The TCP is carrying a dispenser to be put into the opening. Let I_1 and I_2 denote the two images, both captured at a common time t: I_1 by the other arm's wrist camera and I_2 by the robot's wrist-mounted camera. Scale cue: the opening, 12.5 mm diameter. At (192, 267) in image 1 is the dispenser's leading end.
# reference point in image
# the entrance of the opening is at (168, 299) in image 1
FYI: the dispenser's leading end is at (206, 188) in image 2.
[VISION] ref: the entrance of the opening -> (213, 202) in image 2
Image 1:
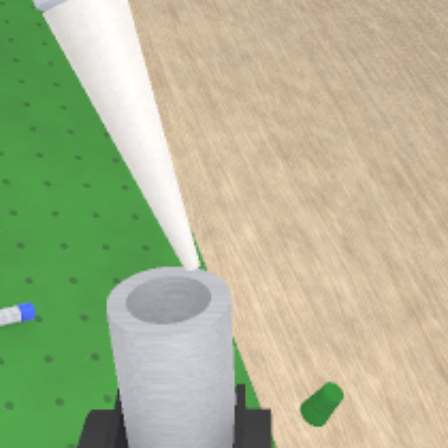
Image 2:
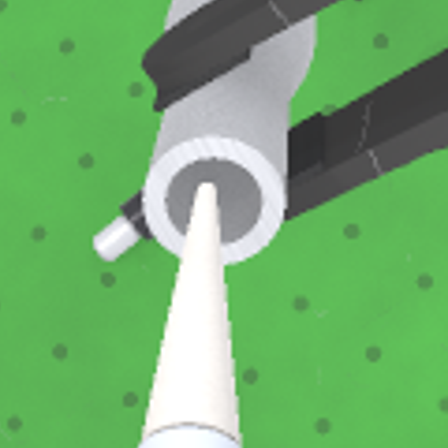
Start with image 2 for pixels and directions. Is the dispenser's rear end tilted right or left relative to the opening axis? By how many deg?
4° right
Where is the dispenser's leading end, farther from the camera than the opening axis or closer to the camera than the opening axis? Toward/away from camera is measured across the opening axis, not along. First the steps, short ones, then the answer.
Image 2: tip at (206, 188), opening at (213, 202)
Image 1: tip at (192, 267), opening at (168, 299)
Let g be the gap along the axis, d the offset away from image 2's camera, and s the offset to the right in image 2
s ≈ -1.1 mm
In image 2 it looks -1.6 mm out along the axis: 0.4 g + 0.92 d + 0.01 s = -1.6
In image 1 it looks 4.0 mm out along the axis: 0.83 g + 0.42 d - 0.35 s = 4.0
Solving: g = 6.7 mm, d = -4.6 mm
Answer: Closer
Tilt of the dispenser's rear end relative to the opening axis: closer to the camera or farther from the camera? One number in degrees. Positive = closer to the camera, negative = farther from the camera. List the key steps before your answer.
If it were straight, the dispenser would be seen about 23° from end-on
It's seen about 45° from end-on
Its rear end leans 45 - 23 = 22° farther from the camera, so its tip points closer to the camera
Answer: -22
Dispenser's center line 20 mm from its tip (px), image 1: (138, 134)
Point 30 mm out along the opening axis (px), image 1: (151, 104)
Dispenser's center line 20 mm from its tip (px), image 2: (198, 310)
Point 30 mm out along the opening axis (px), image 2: (198, 308)
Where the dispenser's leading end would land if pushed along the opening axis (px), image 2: (210, 168)
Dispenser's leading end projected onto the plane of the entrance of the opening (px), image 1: (195, 307)
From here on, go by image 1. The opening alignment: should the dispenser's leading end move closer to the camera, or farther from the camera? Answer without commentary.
Farther
